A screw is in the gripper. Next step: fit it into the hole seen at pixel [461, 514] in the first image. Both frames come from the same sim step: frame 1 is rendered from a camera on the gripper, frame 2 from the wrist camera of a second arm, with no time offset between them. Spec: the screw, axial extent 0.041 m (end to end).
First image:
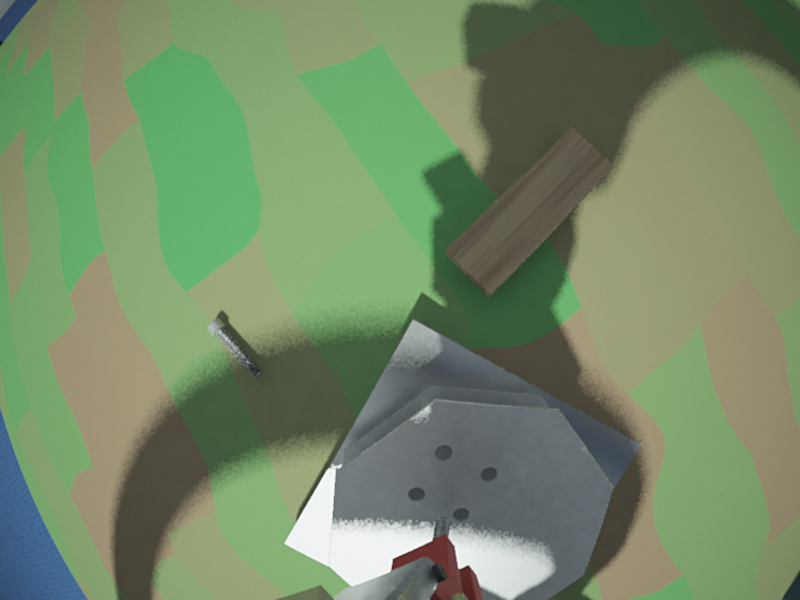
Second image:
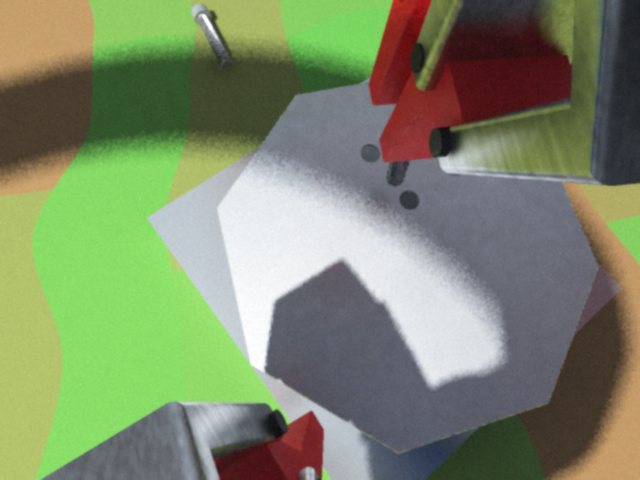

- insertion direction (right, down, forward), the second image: [-0.10, 0.25, 0.96]
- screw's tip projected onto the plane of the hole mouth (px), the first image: (442,512)
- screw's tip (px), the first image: (443,521)
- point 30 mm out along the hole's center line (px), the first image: (470,555)

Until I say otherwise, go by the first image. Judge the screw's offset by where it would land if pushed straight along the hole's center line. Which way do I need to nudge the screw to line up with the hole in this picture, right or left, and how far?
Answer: Right, 7.8 mm

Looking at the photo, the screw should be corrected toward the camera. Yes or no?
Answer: No
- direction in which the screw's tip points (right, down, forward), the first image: [0.18, 0.00, 0.98]
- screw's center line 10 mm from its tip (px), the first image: (440,534)
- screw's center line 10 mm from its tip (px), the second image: (399,164)
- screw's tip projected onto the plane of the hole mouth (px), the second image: (389,186)
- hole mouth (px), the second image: (409,200)
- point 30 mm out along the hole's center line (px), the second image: (443,162)

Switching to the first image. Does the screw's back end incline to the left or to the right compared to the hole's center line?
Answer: left

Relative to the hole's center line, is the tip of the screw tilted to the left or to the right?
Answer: right
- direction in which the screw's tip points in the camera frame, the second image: [0.04, 0.31, 0.95]
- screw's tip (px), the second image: (394,178)

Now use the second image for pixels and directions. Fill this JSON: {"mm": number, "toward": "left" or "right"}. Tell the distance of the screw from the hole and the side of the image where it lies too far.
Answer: {"mm": 7.0, "toward": "left"}

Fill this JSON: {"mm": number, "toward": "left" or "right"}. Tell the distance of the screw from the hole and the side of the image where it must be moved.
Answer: {"mm": 7.0, "toward": "right"}

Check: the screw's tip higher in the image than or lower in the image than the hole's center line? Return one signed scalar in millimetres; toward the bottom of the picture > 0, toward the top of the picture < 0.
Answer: -4.6
